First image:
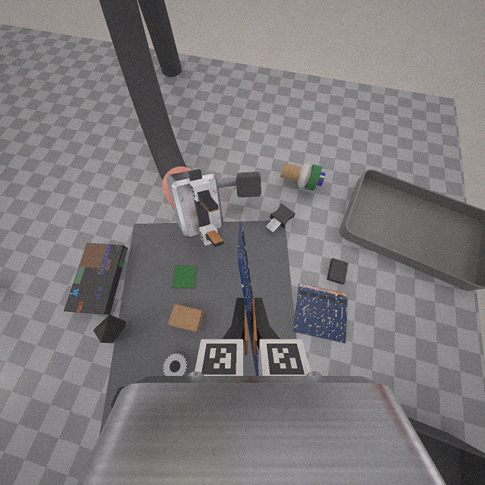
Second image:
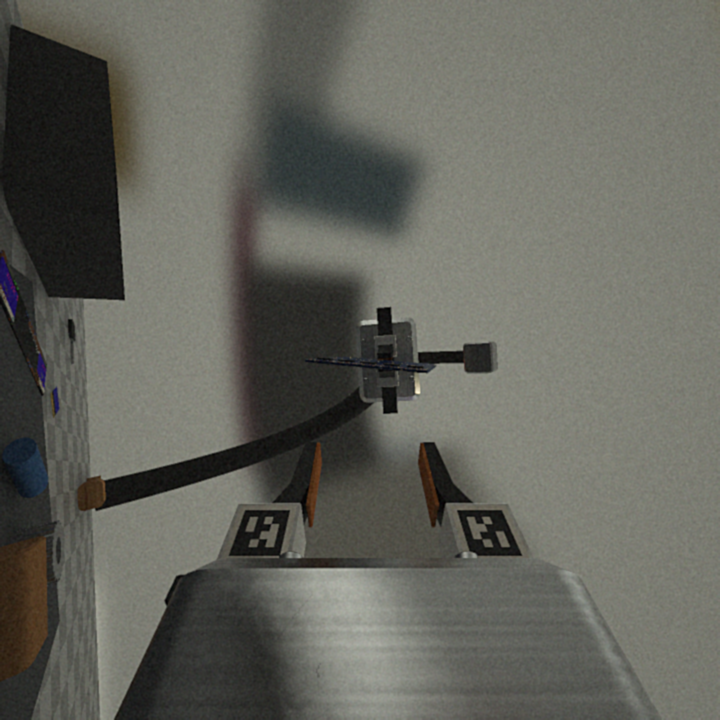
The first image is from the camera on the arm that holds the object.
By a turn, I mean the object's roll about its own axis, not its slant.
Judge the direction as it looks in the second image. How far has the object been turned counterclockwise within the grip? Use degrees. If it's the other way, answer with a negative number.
-8
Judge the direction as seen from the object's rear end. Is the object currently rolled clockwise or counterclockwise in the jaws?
counterclockwise
